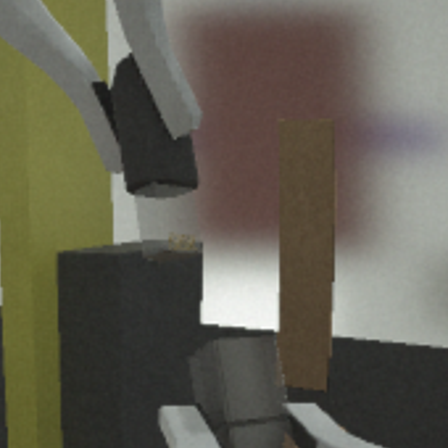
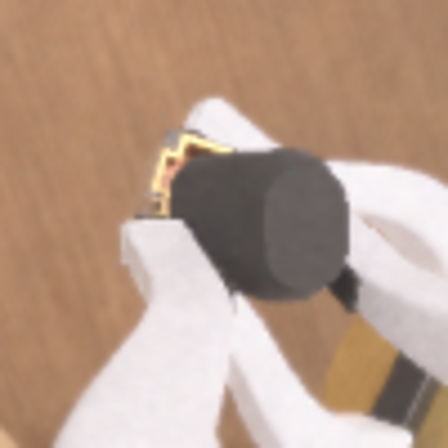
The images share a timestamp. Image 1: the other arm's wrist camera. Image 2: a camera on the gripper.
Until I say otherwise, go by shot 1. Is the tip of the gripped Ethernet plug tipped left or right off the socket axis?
Left

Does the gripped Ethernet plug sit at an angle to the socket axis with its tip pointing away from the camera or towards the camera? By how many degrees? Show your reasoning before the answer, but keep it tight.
Tip at (173, 256)
30 mm back along its center line: (153, 126)
If it were straight, that would be at (148, 139)
The difference has a component of 13.8 px towards the camera
At about 2.37 px/mm, that's 13.8 / 2.37 = 5.8 mm
Its rear end leans asin(5.8 / 30) = 11° that way, so its tip points away from the camera
Answer: 11° away

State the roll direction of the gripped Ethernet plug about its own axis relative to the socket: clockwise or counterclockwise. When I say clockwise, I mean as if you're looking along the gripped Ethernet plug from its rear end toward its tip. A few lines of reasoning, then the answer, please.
Across its tip, its midline runs from (153, 255) to (192, 257)
Matched to the socket, that would run from (148, 257) to (197, 255)
So it's rolled about 20° counterclockwise
Answer: Counterclockwise
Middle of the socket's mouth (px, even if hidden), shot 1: (230, 347)
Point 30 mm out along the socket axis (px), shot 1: (203, 216)
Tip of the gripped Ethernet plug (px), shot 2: (181, 214)
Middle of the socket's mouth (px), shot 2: (195, 181)
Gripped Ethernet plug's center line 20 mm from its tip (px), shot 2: (227, 219)
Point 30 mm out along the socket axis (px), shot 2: (222, 160)
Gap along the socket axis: 21.6 mm
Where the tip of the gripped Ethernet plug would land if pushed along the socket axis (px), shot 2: (166, 223)
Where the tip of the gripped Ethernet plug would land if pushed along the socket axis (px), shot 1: (191, 353)

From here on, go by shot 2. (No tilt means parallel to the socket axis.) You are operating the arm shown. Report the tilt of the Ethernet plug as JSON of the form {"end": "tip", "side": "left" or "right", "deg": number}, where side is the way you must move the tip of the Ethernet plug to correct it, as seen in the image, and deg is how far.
{"end": "tip", "side": "right", "deg": 10}

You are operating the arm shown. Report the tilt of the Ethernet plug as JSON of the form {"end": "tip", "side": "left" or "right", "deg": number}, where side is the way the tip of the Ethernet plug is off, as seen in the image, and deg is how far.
{"end": "tip", "side": "left", "deg": 10}
